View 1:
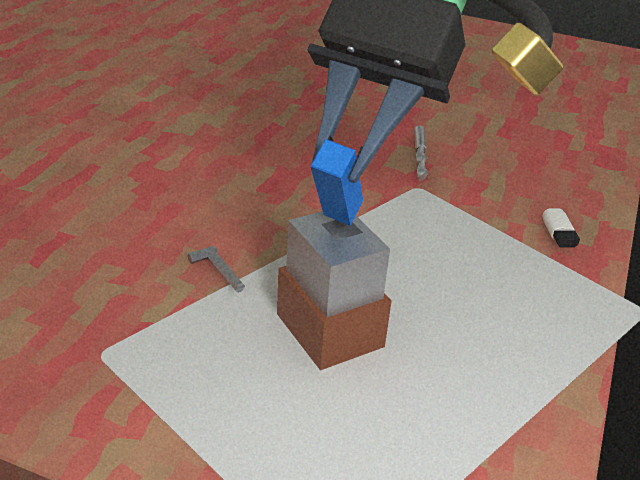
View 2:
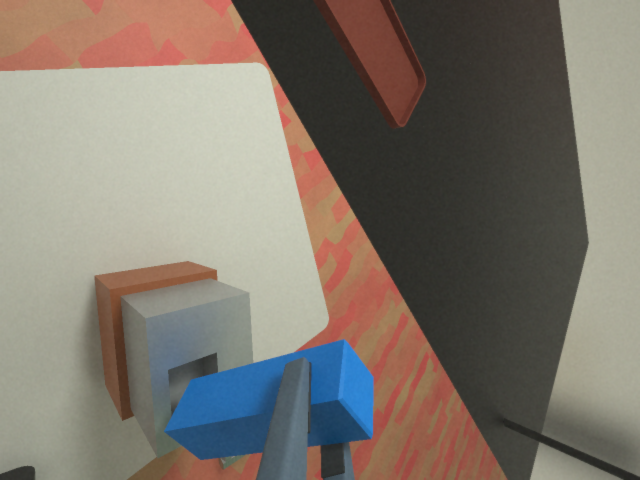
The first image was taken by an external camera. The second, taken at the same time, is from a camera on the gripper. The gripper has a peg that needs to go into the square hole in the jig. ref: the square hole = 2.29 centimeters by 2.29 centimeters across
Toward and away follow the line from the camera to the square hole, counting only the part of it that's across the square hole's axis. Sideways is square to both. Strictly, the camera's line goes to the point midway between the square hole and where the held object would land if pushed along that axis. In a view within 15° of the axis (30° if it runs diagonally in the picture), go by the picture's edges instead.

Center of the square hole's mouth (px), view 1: (342, 228)
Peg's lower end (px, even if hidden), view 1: (343, 208)
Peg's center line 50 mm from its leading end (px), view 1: (337, 178)
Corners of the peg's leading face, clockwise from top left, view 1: (337, 192), (361, 201), (350, 224), (325, 214)
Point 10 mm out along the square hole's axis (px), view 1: (343, 217)
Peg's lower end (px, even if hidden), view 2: (194, 418)
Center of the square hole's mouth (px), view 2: (195, 384)
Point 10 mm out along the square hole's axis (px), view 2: (204, 393)
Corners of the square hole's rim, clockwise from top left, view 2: (167, 369), (216, 352), (219, 397), (171, 418)
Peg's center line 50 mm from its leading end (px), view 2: (288, 400)
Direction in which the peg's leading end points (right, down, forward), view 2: [-0.84, 0.37, 0.40]
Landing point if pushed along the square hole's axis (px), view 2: (184, 407)
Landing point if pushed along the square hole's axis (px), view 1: (342, 220)
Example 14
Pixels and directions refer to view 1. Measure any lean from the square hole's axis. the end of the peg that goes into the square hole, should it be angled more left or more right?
left
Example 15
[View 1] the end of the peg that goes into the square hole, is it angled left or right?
right
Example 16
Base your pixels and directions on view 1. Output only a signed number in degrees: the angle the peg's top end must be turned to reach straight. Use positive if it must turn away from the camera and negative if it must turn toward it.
32.4
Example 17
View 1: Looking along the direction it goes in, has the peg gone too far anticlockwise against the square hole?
Yes
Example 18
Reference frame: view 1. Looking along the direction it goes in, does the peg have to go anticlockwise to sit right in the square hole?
No
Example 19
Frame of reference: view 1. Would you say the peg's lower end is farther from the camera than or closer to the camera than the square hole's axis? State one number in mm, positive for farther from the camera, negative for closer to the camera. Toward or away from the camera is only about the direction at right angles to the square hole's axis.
10.3
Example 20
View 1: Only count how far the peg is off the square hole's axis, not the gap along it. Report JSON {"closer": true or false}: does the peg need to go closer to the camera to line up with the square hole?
{"closer": true}
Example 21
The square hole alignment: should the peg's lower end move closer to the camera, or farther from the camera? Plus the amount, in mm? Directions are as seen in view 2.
Closer, 4.8 mm
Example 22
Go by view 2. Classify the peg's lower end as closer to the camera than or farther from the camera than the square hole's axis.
Farther
